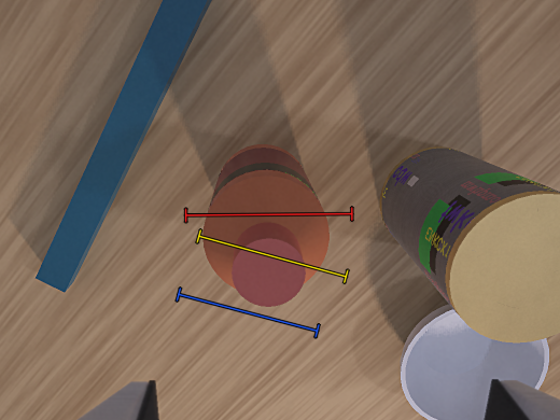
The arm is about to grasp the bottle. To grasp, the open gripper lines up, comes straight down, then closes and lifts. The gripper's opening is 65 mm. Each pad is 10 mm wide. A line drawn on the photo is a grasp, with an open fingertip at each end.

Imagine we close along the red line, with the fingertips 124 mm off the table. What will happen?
A finger catches its edge, and pushes it aside.
